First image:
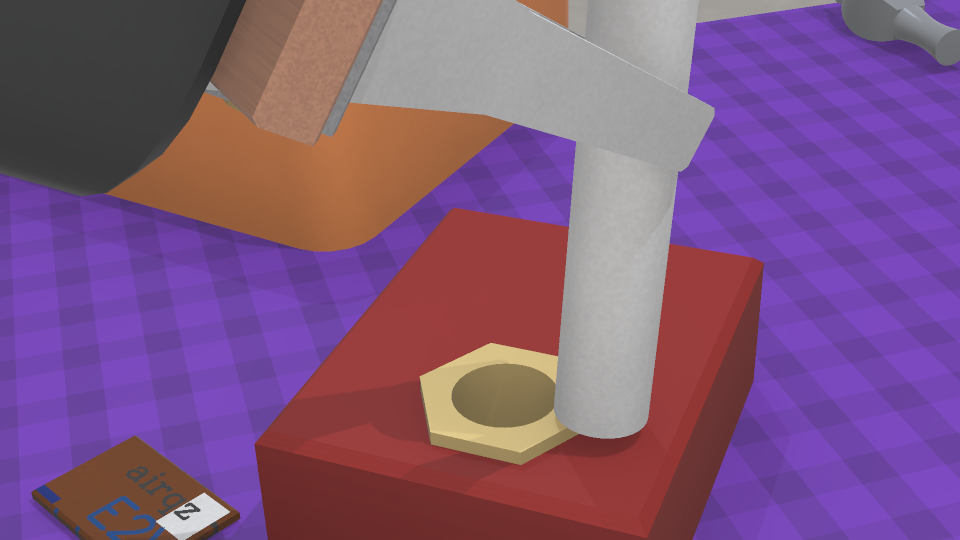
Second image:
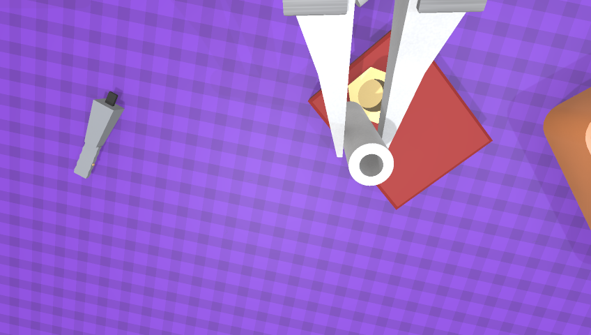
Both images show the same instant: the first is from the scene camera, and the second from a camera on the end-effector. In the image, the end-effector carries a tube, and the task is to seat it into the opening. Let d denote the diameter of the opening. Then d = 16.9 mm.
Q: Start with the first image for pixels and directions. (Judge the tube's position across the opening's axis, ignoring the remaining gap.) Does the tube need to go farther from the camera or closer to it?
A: Farther from the camera, by 5.3 mm.

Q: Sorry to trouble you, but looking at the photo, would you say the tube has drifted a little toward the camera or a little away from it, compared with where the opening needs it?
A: toward

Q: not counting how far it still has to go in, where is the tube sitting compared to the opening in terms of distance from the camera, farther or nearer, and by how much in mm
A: nearer, 5.3 mm

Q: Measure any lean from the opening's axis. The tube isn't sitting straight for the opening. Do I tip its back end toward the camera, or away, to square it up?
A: Toward

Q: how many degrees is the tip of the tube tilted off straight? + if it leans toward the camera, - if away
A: +4°

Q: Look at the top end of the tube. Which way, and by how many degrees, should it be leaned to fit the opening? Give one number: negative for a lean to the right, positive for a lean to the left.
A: +4°

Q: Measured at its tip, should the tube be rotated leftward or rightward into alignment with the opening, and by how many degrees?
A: Rightward, 4°

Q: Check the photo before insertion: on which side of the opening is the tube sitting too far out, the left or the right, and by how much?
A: The right, 14.9 mm
